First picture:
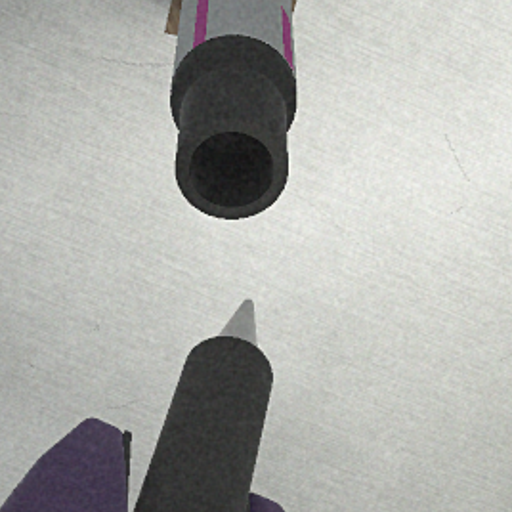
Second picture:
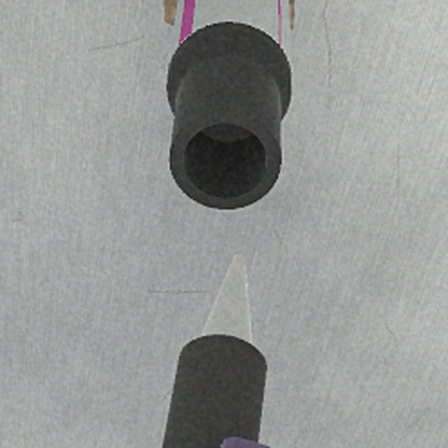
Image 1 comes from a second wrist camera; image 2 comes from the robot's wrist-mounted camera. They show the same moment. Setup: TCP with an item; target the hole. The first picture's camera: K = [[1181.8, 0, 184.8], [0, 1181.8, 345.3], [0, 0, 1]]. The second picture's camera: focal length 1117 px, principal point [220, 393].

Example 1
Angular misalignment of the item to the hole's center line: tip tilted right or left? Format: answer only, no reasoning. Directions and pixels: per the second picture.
right
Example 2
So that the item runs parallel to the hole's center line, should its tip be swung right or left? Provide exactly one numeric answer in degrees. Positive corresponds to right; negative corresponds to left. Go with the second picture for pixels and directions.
-5
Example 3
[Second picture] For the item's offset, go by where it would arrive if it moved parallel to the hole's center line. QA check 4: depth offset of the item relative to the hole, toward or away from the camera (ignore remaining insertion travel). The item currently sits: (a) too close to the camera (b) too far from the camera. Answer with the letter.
a
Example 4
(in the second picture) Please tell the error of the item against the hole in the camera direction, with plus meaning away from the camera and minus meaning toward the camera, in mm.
-3.8 mm
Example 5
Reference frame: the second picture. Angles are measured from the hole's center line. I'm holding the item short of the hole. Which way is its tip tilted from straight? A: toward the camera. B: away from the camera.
A
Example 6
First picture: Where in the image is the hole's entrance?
[231, 170]
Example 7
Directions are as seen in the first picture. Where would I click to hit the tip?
[248, 303]
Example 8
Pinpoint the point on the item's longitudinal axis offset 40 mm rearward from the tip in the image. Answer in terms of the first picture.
[203, 463]
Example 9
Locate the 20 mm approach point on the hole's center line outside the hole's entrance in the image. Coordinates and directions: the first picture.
[229, 233]
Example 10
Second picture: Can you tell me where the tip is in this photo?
[239, 258]
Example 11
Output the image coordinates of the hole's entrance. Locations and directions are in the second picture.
[225, 161]
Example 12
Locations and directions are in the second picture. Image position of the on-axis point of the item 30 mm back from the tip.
[213, 423]
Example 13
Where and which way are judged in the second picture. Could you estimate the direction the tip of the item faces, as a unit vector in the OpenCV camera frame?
[0.12, -0.77, 0.63]
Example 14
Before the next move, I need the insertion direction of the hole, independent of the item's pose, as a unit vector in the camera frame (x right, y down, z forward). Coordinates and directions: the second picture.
[0.03, -0.67, 0.74]
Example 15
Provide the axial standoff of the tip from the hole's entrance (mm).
33.1 mm
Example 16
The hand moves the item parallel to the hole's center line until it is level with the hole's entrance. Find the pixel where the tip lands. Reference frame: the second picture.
[242, 142]
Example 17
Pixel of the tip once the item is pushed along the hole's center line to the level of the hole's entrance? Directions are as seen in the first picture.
[248, 190]
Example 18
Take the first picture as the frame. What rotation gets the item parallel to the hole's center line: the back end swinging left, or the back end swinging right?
right
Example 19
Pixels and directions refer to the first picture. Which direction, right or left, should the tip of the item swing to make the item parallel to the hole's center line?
left
